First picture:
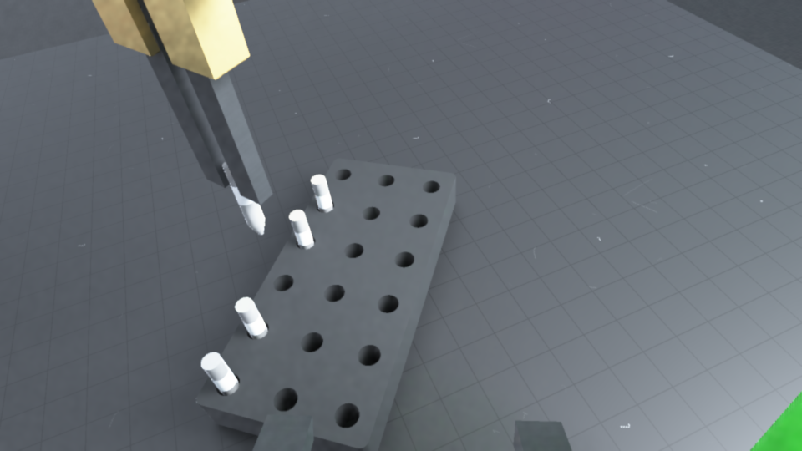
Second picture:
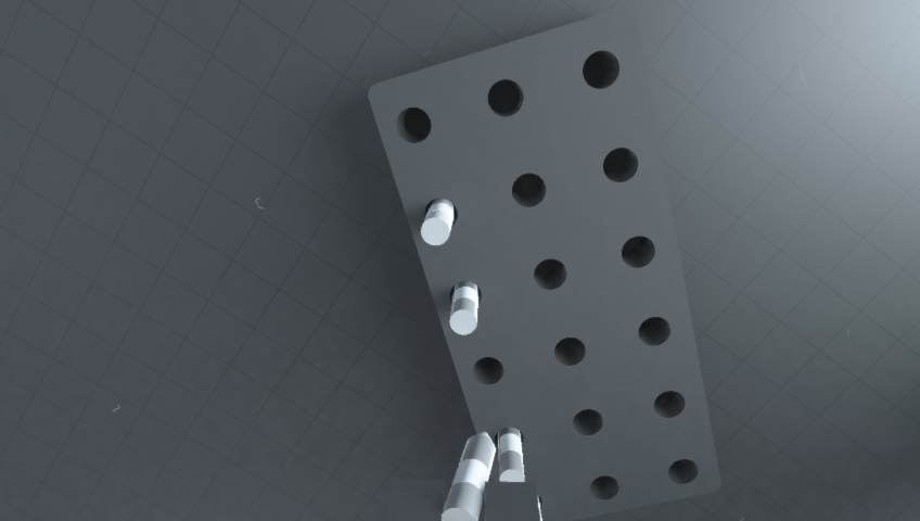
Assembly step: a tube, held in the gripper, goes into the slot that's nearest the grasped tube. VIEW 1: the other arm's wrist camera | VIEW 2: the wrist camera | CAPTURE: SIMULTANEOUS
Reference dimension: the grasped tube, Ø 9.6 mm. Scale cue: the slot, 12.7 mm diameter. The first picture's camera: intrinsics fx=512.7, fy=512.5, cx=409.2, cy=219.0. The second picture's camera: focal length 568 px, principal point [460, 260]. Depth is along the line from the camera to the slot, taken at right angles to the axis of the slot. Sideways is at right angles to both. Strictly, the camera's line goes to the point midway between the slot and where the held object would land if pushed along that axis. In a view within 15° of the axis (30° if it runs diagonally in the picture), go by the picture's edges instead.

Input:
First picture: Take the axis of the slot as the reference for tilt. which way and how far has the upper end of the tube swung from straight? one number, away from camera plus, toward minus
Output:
+10°
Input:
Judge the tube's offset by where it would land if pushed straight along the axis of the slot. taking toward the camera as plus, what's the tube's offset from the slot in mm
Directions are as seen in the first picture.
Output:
-1.6 mm
